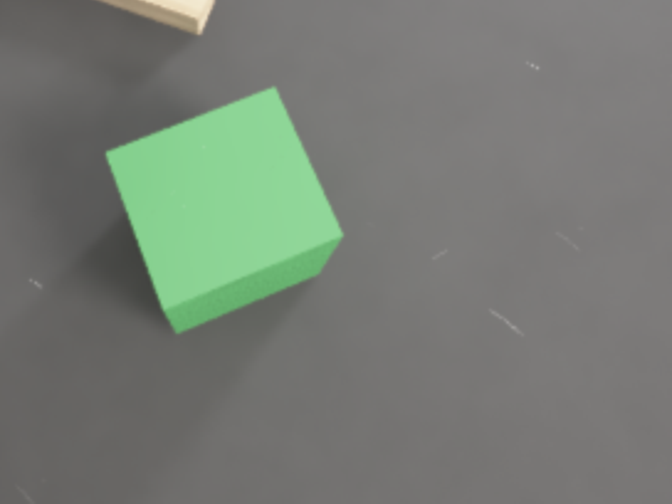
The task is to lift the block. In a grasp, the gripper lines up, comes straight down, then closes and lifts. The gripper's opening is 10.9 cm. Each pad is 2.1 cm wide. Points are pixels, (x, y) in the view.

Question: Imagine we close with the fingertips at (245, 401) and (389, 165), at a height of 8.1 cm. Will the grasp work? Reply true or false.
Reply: false
